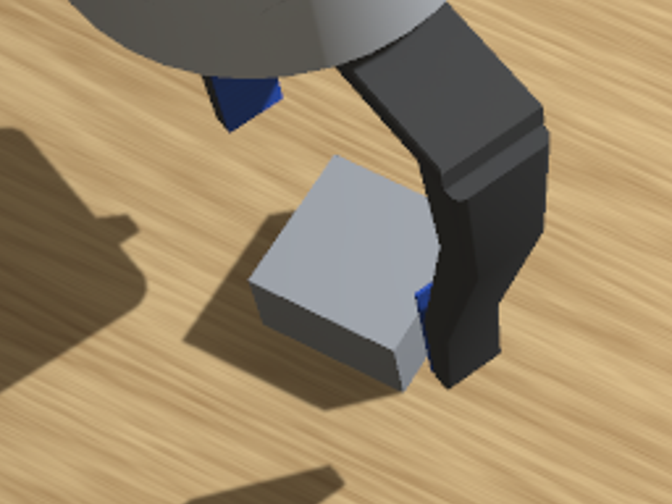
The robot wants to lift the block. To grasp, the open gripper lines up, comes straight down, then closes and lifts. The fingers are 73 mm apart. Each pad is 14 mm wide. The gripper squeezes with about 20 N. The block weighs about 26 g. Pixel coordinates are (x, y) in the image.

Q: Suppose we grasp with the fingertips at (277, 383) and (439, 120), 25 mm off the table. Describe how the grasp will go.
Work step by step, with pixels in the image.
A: Way in: clear.
Between the pads: nothing. They close 4 mm short of it.
Answer: The fingers miss it, and close on air.
